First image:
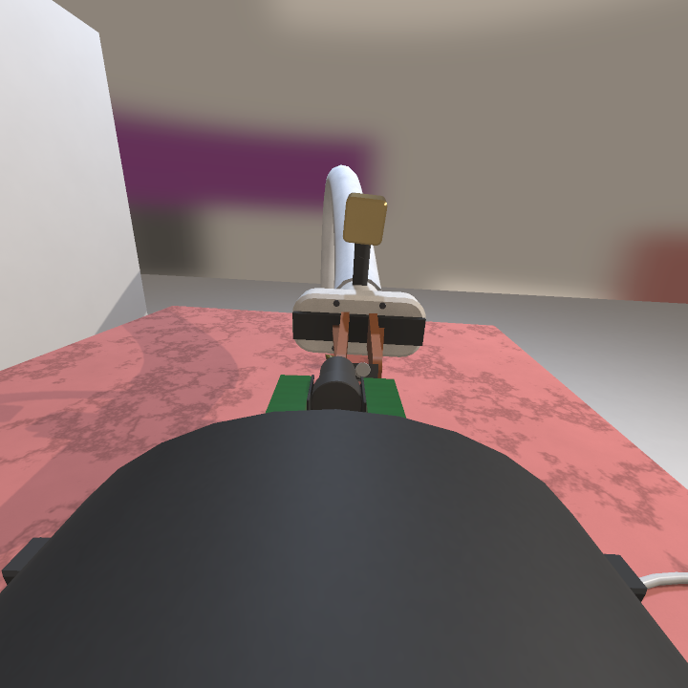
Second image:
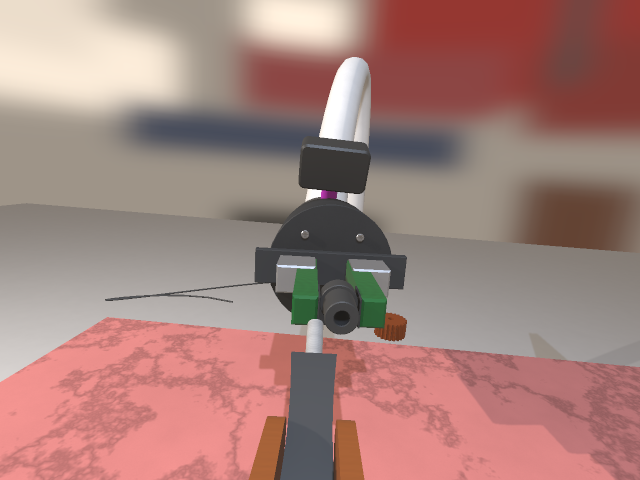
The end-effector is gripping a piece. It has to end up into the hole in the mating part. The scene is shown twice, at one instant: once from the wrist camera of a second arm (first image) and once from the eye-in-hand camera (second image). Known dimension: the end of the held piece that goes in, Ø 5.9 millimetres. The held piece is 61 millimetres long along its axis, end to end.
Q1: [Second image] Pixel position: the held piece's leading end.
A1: (315, 323)
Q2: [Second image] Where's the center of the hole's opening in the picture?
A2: (341, 318)
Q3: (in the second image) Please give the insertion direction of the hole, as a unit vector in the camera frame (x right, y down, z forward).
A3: [-0.05, -0.20, 0.98]
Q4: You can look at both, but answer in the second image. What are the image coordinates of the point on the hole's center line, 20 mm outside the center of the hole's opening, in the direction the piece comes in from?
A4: (347, 343)
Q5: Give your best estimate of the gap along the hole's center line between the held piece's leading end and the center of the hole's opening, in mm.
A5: 4.1
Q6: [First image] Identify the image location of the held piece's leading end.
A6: (363, 369)
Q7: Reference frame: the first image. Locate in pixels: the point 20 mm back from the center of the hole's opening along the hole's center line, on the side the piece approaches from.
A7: (338, 352)
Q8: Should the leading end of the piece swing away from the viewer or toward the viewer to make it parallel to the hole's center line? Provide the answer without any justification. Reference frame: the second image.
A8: away
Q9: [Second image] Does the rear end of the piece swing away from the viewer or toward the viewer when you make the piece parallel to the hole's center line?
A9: toward
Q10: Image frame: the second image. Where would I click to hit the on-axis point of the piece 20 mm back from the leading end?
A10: (312, 373)
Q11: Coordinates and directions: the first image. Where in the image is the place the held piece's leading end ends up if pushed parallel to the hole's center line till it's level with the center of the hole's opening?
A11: (363, 374)
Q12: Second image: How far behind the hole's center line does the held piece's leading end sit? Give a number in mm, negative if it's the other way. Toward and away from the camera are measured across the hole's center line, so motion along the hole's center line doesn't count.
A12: -1.1
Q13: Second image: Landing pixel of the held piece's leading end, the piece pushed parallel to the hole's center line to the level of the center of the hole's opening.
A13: (315, 318)
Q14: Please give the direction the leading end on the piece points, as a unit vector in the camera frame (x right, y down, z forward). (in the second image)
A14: [0.01, -0.64, 0.77]
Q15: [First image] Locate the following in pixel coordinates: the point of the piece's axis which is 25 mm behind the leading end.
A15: (360, 372)
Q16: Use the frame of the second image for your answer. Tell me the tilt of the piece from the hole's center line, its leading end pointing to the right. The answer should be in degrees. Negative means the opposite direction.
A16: 6.0
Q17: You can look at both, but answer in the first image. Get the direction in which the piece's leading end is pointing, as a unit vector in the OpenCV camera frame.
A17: [0.00, -0.14, -0.99]
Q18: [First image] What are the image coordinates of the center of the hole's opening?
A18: (337, 371)
